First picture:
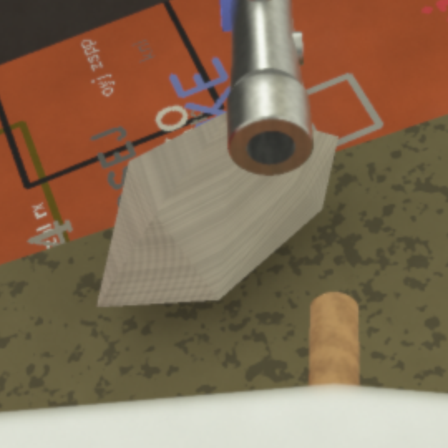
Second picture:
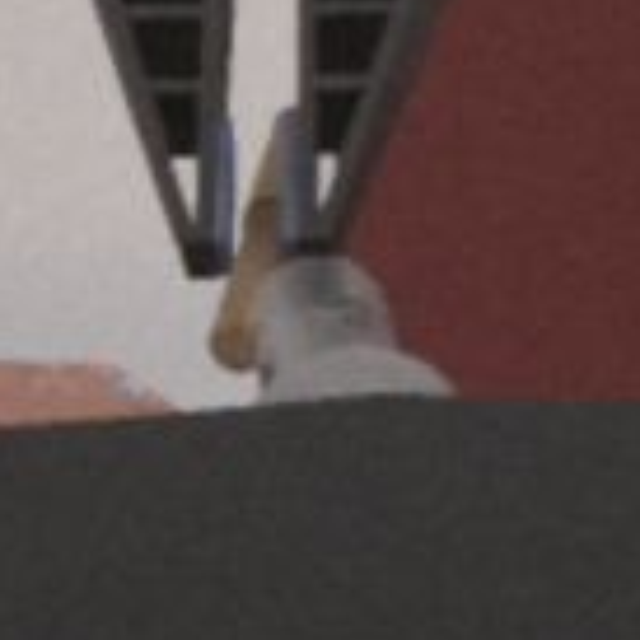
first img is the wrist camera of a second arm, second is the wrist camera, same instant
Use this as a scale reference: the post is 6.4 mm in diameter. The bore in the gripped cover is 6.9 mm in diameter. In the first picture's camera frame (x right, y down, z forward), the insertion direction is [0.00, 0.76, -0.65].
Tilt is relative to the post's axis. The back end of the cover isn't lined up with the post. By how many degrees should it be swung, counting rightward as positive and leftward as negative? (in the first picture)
+5°
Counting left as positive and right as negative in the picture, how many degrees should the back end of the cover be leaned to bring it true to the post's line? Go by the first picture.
-5°
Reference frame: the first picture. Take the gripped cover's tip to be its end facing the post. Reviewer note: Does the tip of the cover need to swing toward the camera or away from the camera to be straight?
The tip needs to swing 2° toward the camera.
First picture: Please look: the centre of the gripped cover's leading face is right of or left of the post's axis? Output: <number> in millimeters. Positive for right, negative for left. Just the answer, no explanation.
-9.3
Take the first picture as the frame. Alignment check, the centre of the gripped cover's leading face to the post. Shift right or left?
right
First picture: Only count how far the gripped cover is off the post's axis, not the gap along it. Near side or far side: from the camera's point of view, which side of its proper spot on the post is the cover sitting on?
Near side
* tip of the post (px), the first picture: (334, 302)
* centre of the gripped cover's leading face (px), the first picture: (270, 148)
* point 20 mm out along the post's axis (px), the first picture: (334, 194)
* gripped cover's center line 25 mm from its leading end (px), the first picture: (262, 31)
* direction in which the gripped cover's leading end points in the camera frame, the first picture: [0.09, 0.78, -0.61]
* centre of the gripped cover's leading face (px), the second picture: (319, 323)
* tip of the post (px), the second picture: (239, 345)
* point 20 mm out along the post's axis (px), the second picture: (223, 406)
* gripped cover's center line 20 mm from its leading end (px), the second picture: (335, 379)
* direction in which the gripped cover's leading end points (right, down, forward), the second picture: [-0.14, 0.00, 0.99]
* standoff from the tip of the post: 21.5 mm
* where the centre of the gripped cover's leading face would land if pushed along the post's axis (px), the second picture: (324, 266)
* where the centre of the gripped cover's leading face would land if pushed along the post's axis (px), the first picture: (264, 264)
